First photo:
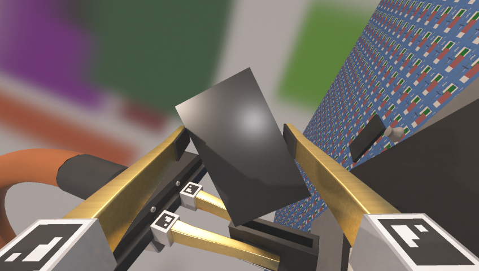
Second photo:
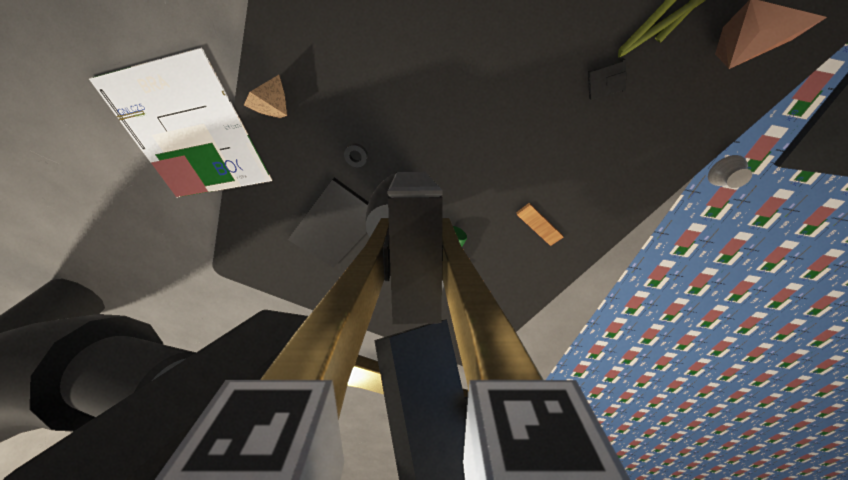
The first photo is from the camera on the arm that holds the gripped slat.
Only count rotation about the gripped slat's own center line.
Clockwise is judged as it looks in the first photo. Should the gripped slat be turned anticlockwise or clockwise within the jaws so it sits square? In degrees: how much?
6° anticlockwise

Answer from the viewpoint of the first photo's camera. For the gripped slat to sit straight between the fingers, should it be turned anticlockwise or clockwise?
anticlockwise

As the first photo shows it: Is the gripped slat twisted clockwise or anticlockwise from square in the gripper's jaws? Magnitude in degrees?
6° clockwise
